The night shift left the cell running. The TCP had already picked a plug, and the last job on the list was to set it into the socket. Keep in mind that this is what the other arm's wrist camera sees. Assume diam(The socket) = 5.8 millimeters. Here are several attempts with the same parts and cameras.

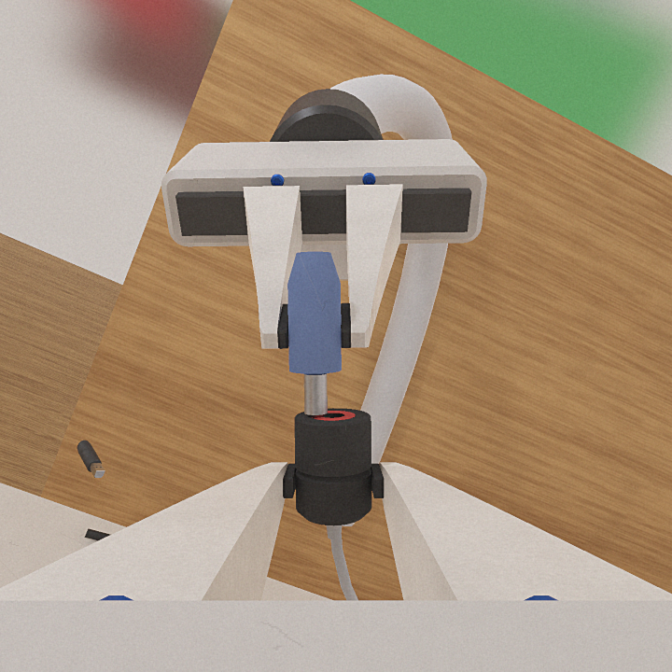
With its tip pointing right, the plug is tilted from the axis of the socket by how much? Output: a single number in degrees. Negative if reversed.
0.0
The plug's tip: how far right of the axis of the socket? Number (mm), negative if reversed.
-4.0
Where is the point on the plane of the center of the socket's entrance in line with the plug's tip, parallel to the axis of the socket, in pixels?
(316, 416)
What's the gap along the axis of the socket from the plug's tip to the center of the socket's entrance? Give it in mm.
0.1 mm

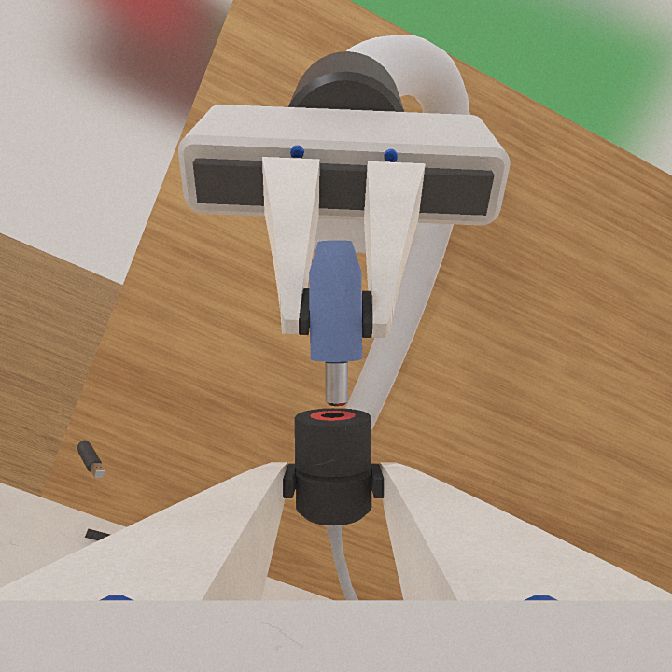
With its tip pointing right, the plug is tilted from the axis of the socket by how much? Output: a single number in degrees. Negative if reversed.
0.0
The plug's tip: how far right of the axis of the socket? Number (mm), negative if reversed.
1.0
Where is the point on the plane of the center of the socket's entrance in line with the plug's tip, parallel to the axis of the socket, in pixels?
(337, 415)
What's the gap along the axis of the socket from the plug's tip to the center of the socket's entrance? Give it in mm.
2.7 mm

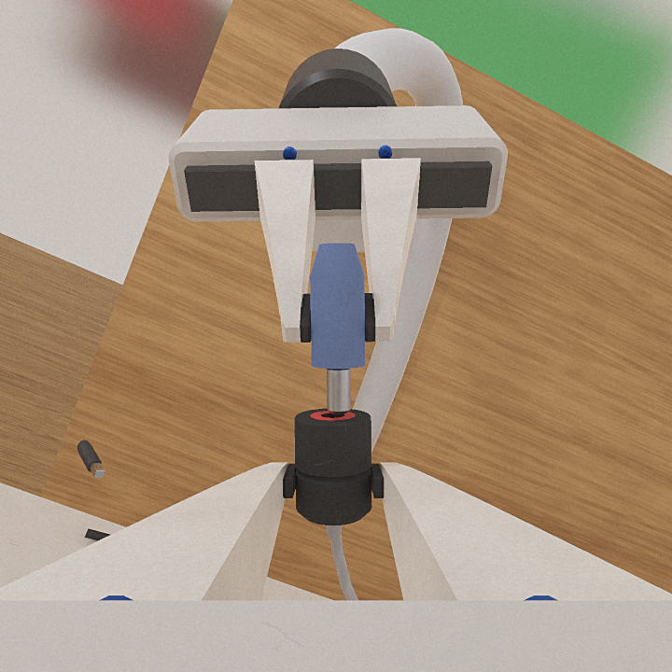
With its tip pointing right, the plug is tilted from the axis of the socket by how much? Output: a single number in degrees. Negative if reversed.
0.0
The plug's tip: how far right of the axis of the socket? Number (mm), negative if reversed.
1.5
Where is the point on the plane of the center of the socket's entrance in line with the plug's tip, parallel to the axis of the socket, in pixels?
(338, 419)
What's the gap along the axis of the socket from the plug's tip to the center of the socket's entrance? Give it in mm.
1.7 mm

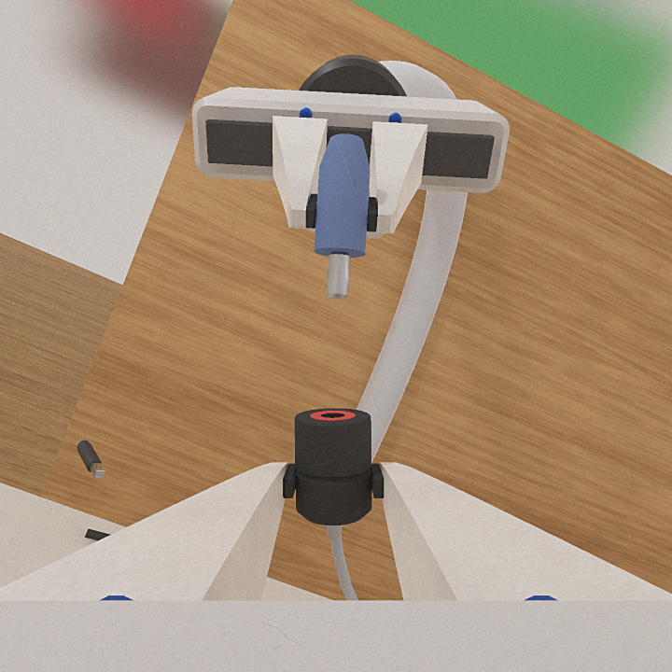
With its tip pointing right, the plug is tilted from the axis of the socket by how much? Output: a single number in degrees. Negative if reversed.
-4.2
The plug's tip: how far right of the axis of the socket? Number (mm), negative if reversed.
1.3
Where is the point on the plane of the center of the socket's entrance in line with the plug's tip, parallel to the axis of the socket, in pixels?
(338, 413)
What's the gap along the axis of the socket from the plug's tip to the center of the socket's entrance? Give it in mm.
28.0 mm

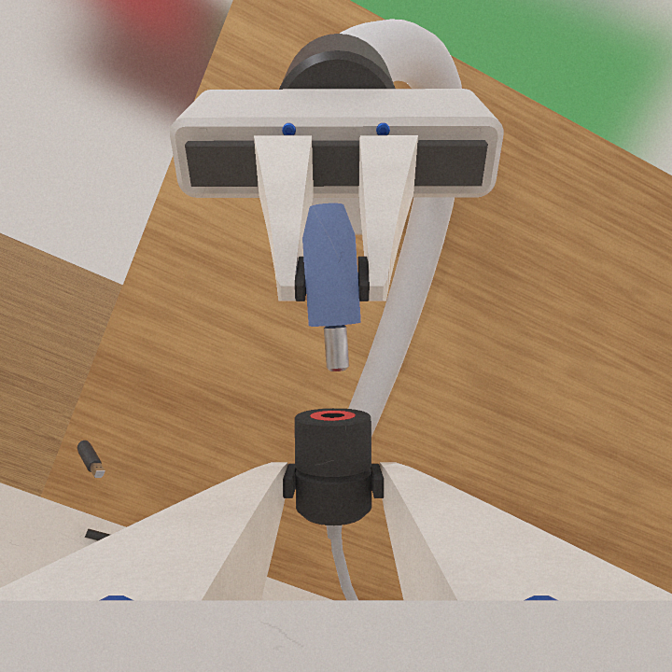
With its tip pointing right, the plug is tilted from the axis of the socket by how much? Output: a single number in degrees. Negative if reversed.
3.3
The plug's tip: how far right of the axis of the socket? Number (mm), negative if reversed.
1.4
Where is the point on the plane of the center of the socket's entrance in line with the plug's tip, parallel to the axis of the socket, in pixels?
(338, 416)
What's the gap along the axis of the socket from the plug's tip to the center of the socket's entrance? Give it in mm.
11.0 mm

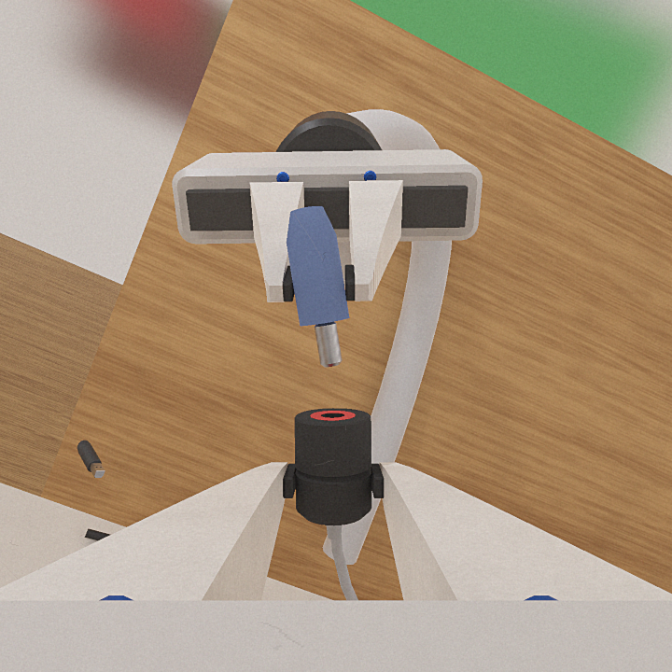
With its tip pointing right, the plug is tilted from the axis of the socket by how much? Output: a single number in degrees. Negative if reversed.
8.3
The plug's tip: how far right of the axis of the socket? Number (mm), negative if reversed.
-0.1
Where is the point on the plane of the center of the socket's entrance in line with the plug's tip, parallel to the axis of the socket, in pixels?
(332, 411)
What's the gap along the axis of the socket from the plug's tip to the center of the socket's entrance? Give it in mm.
11.4 mm

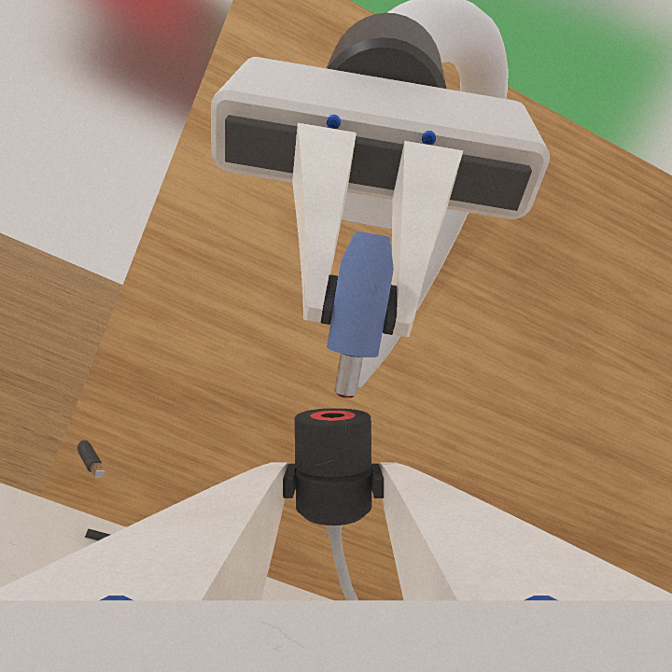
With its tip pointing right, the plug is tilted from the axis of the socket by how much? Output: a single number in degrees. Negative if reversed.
-10.1
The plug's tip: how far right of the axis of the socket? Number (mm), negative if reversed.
2.9
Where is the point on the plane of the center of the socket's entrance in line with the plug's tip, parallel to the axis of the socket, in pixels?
(345, 415)
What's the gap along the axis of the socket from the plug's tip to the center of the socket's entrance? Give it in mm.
4.8 mm

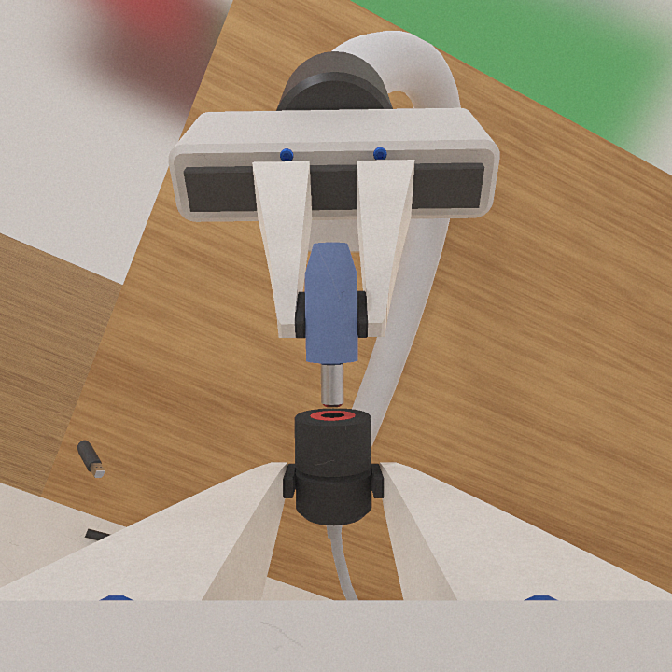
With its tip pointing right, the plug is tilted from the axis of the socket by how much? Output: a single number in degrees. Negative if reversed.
0.0
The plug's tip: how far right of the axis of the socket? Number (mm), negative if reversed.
0.0
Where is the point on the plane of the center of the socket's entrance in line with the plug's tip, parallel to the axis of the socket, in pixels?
(332, 415)
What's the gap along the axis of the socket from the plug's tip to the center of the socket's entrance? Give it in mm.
2.3 mm
